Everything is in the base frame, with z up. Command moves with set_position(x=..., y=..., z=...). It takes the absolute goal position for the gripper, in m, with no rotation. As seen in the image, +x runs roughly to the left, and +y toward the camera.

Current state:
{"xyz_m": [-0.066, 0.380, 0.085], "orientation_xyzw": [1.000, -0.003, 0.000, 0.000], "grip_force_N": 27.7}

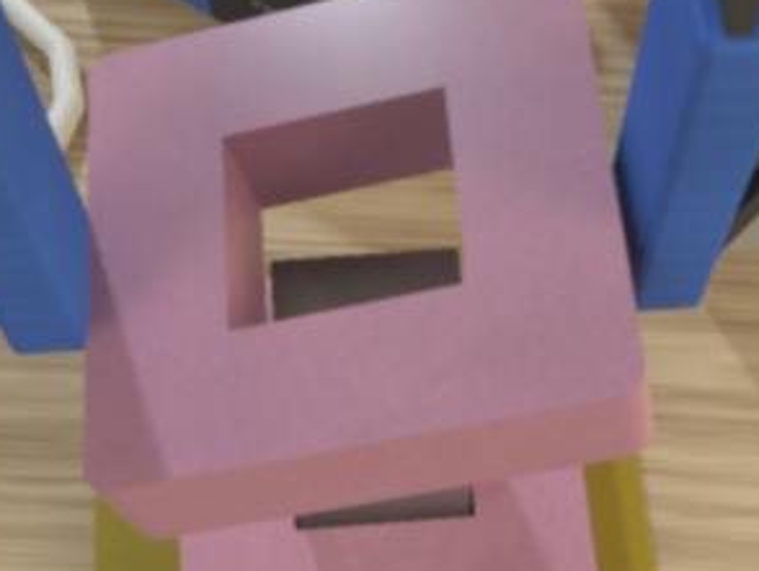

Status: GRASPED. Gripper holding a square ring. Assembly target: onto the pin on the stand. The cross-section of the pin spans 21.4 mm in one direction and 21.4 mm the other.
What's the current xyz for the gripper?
[-0.066, 0.380, 0.085]
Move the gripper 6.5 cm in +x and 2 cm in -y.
set_position(x=-0.001, y=0.360, z=0.085)
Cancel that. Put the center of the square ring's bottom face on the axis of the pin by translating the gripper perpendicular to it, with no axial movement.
set_position(x=-0.066, y=0.382, z=0.085)
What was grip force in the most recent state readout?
27.7 N
